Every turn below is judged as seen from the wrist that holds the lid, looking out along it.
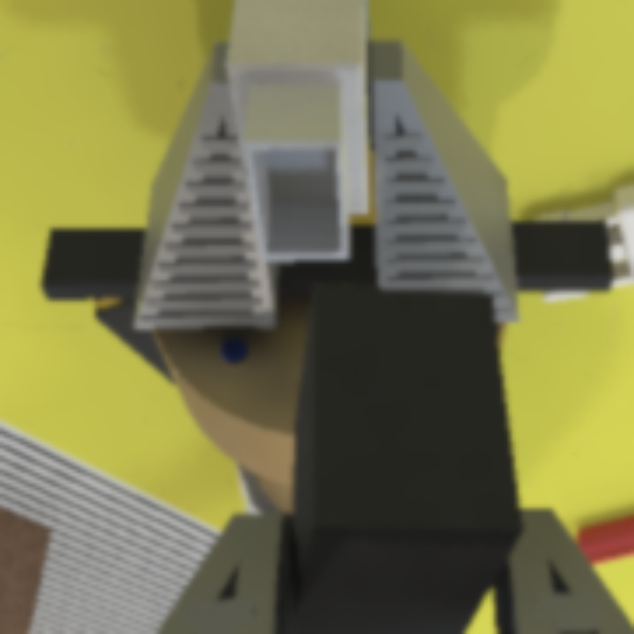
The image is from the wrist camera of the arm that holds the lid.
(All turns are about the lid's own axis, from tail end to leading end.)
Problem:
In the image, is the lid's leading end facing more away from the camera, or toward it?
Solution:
Away

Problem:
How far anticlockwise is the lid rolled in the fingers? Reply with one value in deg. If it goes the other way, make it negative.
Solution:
-9
